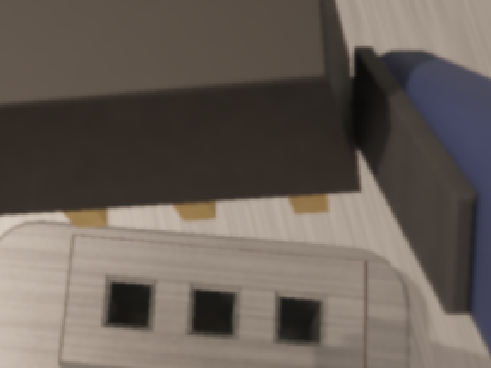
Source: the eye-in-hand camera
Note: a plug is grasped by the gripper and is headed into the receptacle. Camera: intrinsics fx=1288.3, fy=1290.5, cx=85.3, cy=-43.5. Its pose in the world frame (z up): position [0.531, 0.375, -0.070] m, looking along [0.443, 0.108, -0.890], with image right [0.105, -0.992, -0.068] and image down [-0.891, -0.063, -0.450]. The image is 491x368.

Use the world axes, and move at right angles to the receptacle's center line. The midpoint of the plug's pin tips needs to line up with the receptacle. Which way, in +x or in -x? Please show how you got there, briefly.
Move right ≈ 2.5 mm, along [0.11, -0.99, 0.00]
Move down in the image ≈ 1.7 mm, along [-0.99, -0.11, 0.00]
x: 2.5 × 0.11 + 1.7 × -0.99 = -1.4 mm
So: -x
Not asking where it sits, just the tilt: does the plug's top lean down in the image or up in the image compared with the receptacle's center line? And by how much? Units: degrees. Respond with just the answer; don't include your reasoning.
up, 2°
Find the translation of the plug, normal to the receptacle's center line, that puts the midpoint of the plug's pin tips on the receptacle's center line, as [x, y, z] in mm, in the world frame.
[-1.5, -2.6, 0.0]
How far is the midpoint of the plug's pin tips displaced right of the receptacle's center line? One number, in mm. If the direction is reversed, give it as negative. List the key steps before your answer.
Lower end at [199, 204], receptacle at [214, 310]
Gap along the axis ≈ 47.4 mm
Pushed straight in, it lands at [196, 298]
Its miss has a component of 17.7 px left
Scale that way ≈ 7.13 px/mm
Offset = 17.7 / 7.13 = 2.5 mm
So: -2.5
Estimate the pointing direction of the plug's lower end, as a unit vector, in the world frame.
[-0.01, -0.20, -0.98]
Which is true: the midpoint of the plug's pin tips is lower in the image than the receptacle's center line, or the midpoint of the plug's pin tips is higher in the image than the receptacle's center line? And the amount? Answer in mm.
higher, 1.7 mm
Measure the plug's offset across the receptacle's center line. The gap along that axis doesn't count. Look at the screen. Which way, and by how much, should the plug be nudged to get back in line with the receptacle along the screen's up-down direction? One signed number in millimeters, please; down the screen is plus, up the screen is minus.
+1.7 mm
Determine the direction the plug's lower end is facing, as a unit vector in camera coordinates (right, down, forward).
[0.27, 0.46, 0.85]
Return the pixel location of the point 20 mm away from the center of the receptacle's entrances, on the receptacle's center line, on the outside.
[217, 277]
